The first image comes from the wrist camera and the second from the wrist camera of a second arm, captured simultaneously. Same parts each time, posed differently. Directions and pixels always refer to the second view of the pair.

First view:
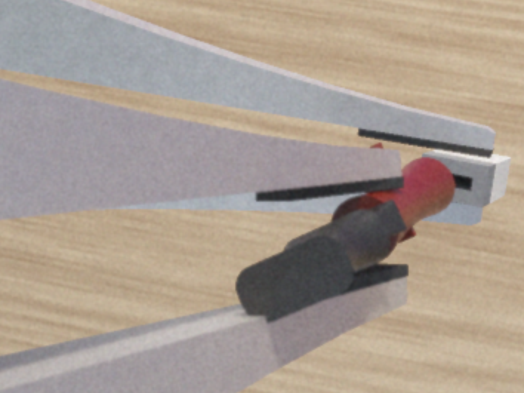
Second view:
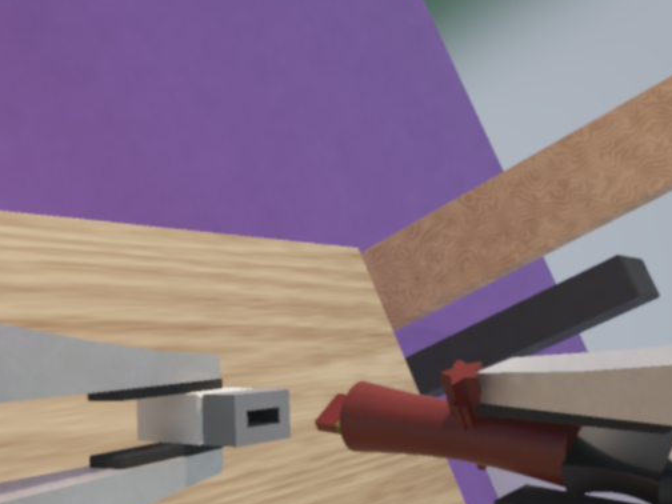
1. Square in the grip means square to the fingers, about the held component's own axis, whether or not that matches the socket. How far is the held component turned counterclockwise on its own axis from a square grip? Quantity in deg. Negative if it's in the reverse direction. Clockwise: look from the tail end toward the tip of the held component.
21

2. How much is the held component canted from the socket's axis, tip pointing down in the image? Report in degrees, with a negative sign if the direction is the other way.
-5

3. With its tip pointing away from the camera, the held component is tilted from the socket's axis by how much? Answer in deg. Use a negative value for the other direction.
-1

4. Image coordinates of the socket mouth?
(263, 417)

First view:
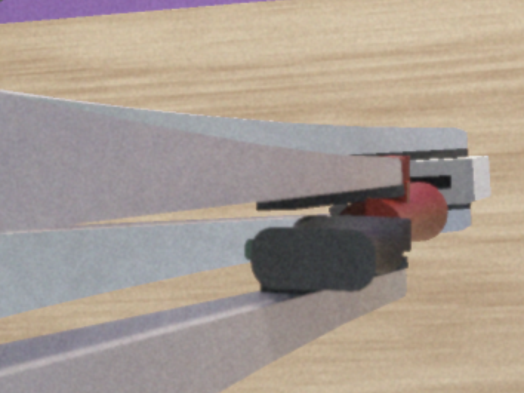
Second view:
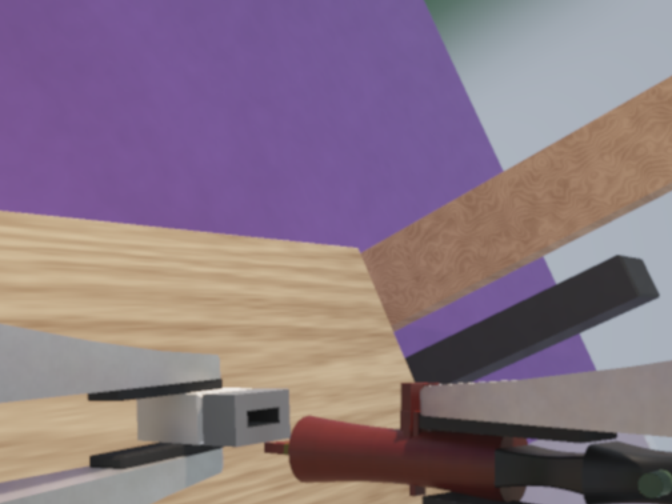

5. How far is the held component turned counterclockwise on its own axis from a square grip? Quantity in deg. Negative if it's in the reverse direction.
-4

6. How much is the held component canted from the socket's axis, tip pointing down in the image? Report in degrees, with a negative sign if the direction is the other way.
-1

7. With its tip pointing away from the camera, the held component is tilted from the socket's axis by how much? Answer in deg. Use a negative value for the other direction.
-3

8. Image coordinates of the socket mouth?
(263, 417)

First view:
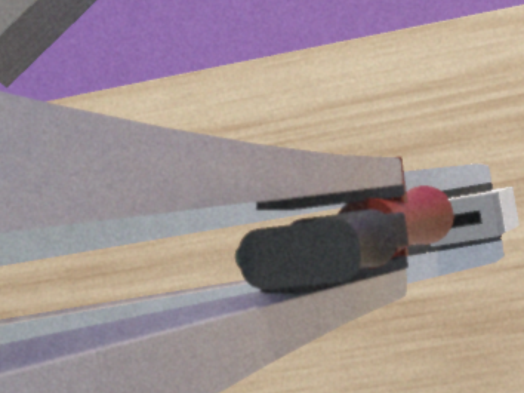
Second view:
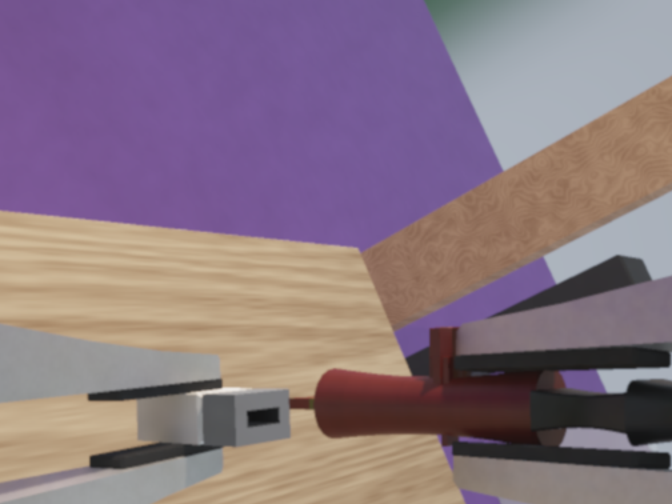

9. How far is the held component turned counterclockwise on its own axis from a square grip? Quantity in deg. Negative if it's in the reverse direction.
5

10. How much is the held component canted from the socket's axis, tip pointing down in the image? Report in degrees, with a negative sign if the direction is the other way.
0

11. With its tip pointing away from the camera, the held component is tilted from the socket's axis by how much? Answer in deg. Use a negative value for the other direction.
0

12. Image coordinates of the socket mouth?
(263, 417)
